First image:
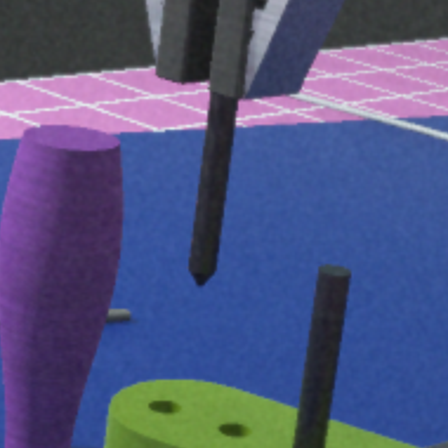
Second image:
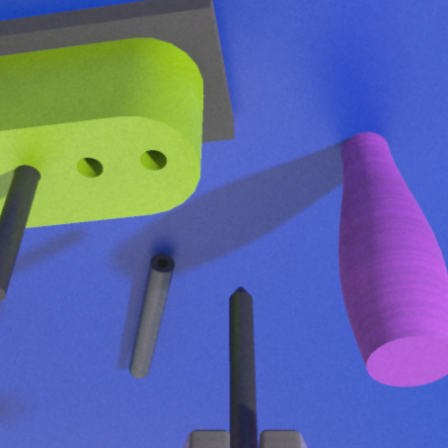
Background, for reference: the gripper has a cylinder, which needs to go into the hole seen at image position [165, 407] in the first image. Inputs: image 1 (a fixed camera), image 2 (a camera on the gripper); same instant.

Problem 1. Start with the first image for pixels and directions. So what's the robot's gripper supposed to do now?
Move the cylinder 3 mm left and 30 mm to the near side. Then slide it straight in.
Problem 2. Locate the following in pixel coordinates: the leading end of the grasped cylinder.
(200, 285)
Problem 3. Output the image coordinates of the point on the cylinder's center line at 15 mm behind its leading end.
(211, 196)
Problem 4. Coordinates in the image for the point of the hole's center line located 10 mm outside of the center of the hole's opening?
(173, 342)
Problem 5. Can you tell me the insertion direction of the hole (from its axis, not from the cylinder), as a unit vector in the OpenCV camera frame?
[-0.15, 0.97, 0.21]
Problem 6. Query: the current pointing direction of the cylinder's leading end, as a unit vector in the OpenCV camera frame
[-0.15, 0.97, 0.21]
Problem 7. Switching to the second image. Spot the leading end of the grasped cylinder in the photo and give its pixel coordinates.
(240, 288)
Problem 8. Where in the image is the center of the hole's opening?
(153, 160)
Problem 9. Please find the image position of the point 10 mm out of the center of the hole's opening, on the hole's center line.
(149, 199)
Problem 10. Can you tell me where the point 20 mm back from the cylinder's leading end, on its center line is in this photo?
(242, 378)
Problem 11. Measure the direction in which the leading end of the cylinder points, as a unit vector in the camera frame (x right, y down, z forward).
[0.00, -0.69, 0.73]
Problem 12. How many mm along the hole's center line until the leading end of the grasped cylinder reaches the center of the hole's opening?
9 mm
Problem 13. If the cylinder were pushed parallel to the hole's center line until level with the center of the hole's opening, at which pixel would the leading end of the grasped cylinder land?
(240, 254)
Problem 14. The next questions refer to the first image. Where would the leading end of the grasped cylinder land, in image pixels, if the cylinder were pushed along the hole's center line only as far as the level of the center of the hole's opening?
(193, 336)
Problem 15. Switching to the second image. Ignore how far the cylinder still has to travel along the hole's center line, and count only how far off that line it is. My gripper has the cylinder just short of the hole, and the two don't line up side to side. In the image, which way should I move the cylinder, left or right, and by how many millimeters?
Left, 17 mm
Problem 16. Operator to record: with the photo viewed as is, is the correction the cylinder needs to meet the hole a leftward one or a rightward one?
Leftward
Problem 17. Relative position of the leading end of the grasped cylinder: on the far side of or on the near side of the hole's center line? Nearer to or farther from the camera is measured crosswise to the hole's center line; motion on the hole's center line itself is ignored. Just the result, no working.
far side
